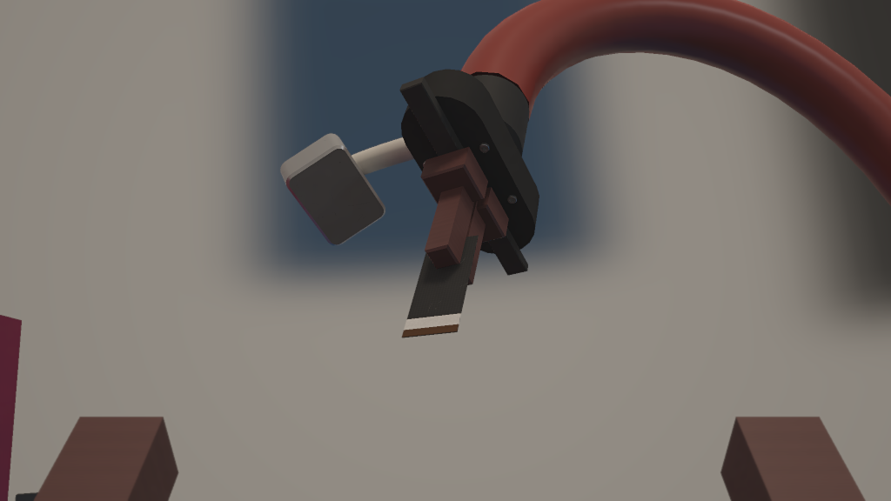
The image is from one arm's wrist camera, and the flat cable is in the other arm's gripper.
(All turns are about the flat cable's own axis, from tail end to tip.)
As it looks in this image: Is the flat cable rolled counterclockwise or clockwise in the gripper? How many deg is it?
7° clockwise

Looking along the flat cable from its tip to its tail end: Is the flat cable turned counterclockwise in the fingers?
No

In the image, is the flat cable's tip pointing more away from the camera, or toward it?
Toward

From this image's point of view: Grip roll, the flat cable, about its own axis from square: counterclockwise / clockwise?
Clockwise
